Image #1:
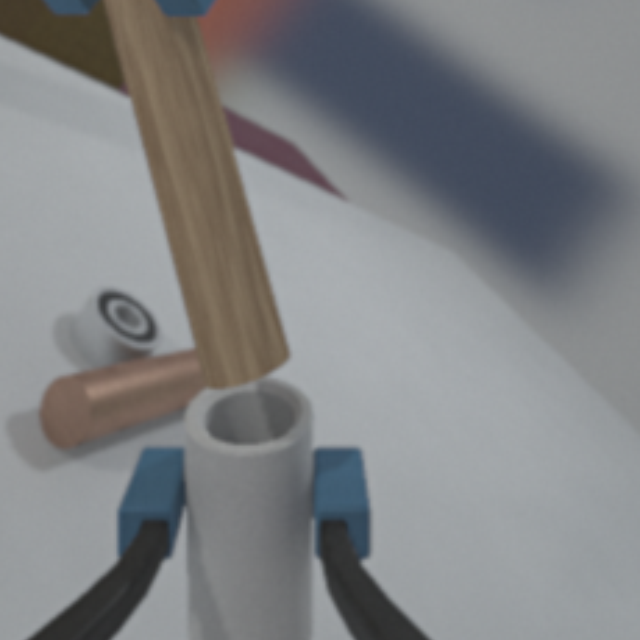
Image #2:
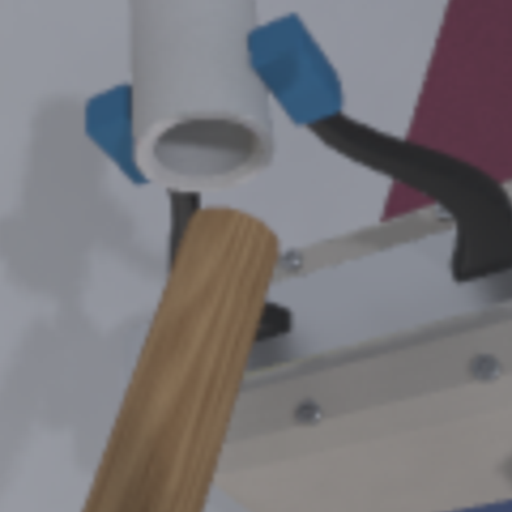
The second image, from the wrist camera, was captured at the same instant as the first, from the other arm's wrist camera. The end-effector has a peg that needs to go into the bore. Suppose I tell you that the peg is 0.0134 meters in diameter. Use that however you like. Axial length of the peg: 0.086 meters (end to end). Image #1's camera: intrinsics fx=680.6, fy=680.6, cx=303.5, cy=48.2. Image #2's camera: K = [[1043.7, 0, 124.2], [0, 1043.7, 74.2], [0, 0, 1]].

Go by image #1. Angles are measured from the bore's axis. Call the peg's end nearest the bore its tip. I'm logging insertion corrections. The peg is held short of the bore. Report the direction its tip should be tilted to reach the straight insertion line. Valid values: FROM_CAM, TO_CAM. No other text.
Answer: FROM_CAM

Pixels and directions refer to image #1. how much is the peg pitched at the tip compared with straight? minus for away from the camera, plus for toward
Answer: +14°

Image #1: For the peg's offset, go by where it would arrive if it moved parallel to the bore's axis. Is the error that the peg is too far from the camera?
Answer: No

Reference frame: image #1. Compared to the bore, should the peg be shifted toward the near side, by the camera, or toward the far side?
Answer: Toward the far side, 6 mm.

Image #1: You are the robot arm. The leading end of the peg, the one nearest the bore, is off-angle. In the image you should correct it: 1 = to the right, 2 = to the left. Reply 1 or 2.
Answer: 2

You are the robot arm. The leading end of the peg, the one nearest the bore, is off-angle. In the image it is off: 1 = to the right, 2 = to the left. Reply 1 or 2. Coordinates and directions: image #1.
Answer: 1

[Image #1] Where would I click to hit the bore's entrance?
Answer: (249, 410)

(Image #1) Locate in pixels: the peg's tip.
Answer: (248, 368)

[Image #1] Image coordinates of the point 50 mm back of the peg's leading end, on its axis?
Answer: (162, 51)

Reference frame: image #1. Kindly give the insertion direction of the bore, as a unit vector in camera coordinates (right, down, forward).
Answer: [0.00, 1.00, 0.08]

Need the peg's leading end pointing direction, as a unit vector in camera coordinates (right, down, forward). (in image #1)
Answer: [0.28, 0.95, -0.13]

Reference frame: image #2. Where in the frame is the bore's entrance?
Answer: (204, 154)

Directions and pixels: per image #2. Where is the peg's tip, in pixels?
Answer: (233, 236)

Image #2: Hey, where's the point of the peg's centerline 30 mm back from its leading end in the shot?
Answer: (169, 430)

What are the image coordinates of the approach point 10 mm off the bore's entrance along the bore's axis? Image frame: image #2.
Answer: (209, 213)

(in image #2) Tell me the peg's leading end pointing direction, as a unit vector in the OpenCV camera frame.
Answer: [0.33, -0.70, 0.63]

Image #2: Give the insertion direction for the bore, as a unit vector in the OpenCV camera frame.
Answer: [-0.02, -0.76, 0.65]

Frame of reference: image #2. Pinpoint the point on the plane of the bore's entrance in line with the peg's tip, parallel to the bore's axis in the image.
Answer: (227, 175)

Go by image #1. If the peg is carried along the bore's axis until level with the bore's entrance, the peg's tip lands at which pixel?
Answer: (248, 436)
